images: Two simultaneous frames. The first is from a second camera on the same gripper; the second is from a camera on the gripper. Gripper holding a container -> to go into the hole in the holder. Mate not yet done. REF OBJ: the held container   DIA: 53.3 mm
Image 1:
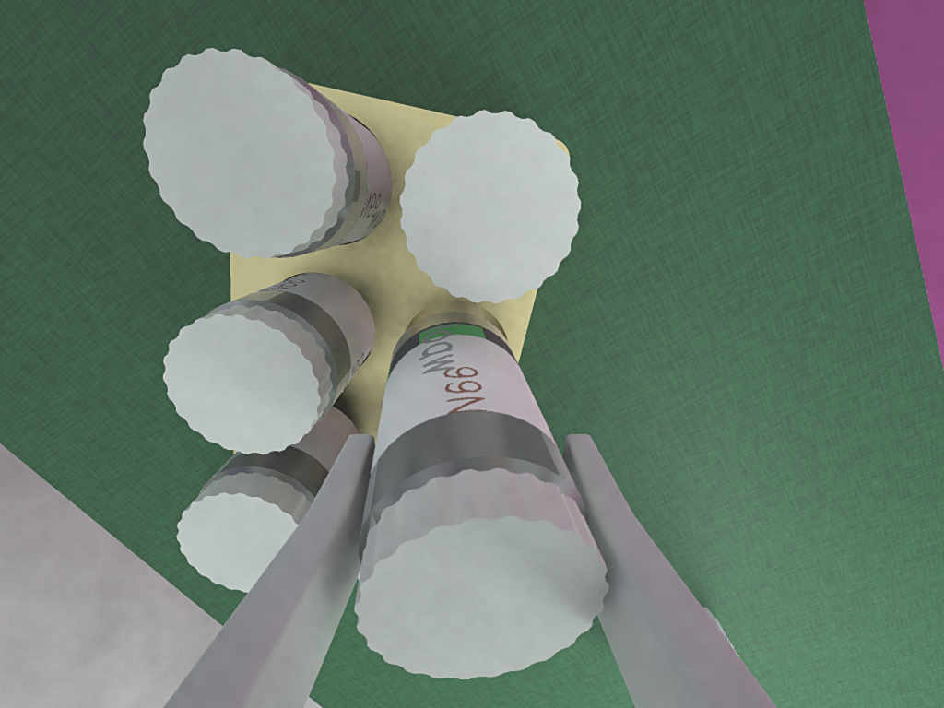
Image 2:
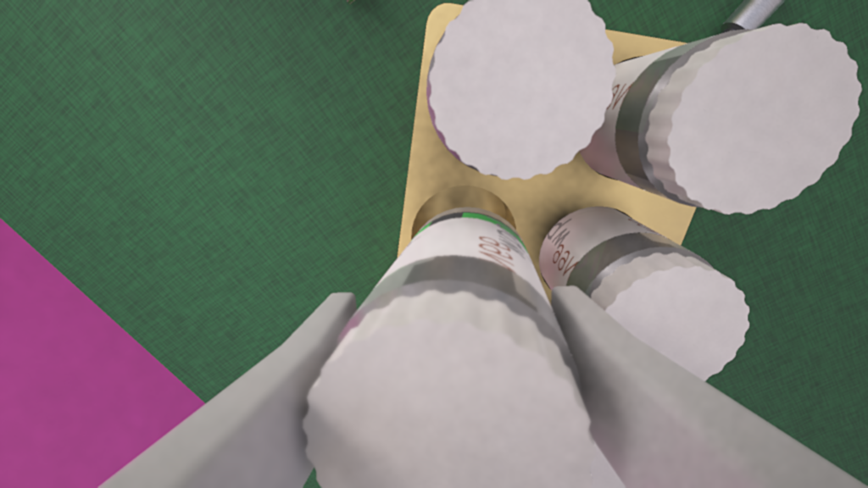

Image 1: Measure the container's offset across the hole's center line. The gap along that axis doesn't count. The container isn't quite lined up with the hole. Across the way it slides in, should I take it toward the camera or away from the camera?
away

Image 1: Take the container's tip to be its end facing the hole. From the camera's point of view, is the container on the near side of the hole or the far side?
The near side.

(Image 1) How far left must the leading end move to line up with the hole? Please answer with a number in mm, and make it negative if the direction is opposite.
-0.5
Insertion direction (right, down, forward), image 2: [0.02, -0.34, 0.94]

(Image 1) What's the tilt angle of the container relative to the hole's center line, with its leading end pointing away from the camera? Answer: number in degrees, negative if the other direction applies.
-4

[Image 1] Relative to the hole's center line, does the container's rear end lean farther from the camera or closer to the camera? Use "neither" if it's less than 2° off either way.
Farther
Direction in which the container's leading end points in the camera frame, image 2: [0.13, -0.25, 0.96]
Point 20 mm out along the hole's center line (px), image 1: [453, 367]
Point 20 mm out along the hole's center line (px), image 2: [465, 251]
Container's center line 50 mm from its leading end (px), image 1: [461, 437]
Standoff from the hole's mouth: 28.4 mm
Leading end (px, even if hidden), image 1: [452, 367]
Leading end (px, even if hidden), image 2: [467, 265]
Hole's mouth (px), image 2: [463, 237]
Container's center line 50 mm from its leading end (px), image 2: [460, 313]
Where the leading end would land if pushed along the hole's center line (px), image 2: [464, 243]
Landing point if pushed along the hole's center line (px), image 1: [454, 346]
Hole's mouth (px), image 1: [455, 353]
